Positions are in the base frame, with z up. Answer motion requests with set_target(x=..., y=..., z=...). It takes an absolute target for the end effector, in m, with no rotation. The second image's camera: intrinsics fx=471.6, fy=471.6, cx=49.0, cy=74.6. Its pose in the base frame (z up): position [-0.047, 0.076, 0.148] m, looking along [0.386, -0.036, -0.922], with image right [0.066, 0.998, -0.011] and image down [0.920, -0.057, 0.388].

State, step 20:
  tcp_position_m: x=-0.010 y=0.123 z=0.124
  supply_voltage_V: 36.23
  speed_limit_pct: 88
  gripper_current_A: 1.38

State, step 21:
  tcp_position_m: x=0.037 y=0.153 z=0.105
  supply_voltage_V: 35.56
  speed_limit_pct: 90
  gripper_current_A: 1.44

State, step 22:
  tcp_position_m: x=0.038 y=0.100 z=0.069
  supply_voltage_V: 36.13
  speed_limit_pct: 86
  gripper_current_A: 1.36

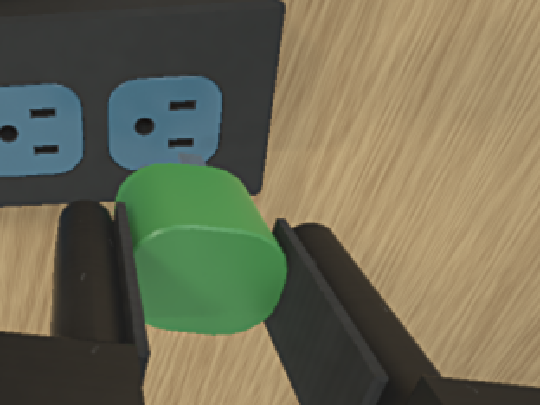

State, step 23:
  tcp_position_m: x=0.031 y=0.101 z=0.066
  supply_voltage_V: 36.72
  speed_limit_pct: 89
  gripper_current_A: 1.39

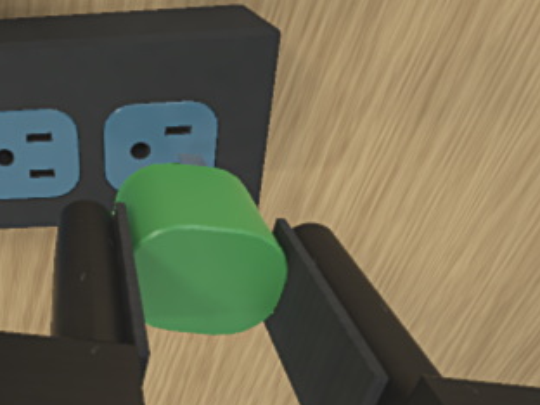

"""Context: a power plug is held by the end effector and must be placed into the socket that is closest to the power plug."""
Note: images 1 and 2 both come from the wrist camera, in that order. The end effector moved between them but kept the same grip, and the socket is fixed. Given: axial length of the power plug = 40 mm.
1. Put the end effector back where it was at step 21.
set_target(x=0.037, y=0.153, z=0.105)
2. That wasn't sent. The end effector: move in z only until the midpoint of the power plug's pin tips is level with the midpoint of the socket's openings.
set_target(x=0.031, y=0.101, z=0.056)
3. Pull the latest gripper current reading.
1.39 A
